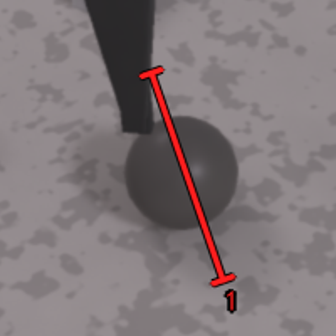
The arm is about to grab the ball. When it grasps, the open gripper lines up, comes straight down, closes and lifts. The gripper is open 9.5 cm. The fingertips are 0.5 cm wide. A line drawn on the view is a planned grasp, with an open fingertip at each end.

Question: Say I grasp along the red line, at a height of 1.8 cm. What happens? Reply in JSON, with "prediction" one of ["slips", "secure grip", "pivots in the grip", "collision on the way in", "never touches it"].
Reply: {"prediction": "secure grip"}
